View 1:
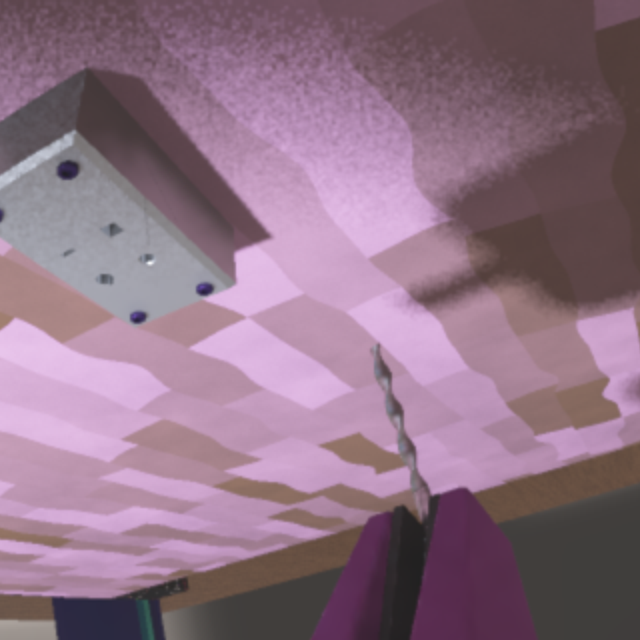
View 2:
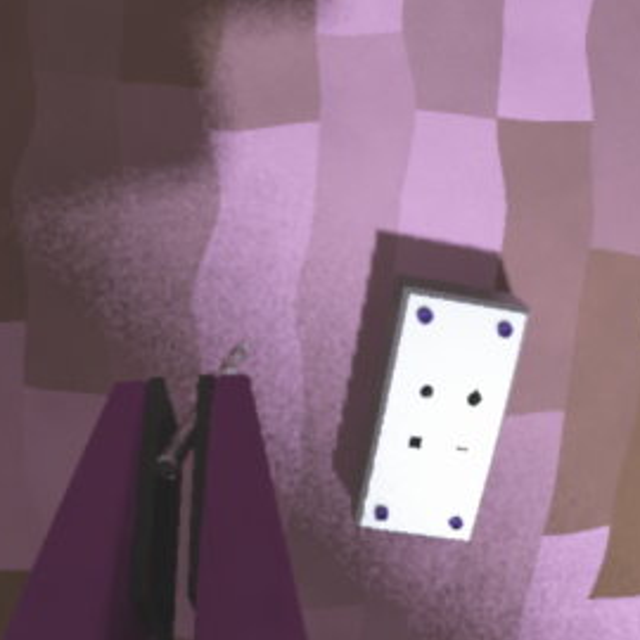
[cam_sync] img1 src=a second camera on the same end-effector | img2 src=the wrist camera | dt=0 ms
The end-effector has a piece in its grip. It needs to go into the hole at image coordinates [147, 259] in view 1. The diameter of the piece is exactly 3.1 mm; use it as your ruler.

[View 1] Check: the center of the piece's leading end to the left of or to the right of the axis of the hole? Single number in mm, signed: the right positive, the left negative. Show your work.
Leading end at (375, 347), hole at (147, 259)
Gap along the axis ≈ 29.9 mm
Pushed straight in, it lands at (352, 218)
Its miss has a component of 209.6 px to the right
Scale that way ≈ 4.92 px/mm
Offset = 209.6 / 4.92 = 42.6 mm
Final answer: +42.6

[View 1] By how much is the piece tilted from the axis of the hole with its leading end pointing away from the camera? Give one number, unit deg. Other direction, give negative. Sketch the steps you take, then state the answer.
Leading end at (375, 347)
30 mm back along its center line: (423, 498)
If it were straight, that would be at (406, 505)
The difference has a component of 4.7 px nearer to the camera
At about 1.72 px/mm, that's 4.7 / 1.72 = 2.7 mm
Its tail end leans asin(2.7 / 30) = 5° that way, so its leading end points further from the camera
Final answer: +5

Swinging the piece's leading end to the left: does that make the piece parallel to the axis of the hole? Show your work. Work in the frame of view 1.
Leading end at (375, 347)
30 mm back along its center line: (423, 498)
If it were straight, that would be at (406, 505)
The difference has a component of 14.6 px to the right
At about 5.81 px/mm, that's 14.6 / 5.81 = 2.5 mm
Its tail end leans asin(2.5 / 30) = 5° that way, so its leading end points to the left
Final answer: no

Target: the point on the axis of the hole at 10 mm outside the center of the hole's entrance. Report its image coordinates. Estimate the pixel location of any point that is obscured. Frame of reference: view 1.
(146, 300)

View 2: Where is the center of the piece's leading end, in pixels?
(244, 345)

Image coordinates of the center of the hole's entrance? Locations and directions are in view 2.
(426, 391)

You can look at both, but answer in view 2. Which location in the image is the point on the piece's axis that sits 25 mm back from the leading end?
(213, 392)

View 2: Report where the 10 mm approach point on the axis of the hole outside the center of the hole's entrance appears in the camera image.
(434, 406)

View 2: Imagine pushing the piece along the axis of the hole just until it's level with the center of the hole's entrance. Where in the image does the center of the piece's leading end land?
(253, 309)
